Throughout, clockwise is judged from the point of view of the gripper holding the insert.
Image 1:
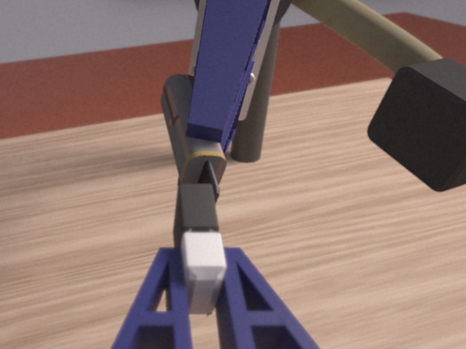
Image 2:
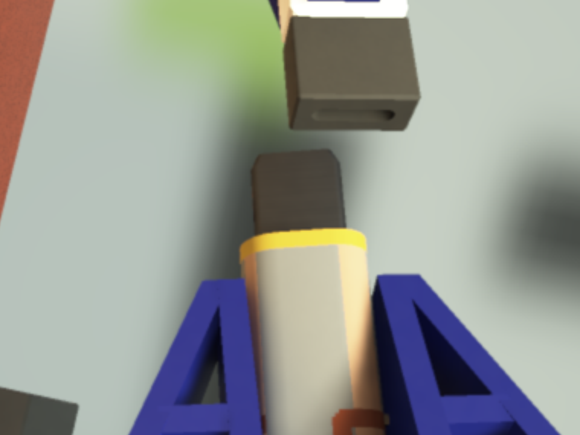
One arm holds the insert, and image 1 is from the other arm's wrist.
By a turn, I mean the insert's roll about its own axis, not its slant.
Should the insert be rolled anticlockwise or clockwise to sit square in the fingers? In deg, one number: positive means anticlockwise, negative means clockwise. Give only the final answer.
-5.7
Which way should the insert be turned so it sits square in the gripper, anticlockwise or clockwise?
clockwise
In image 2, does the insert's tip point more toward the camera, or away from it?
away
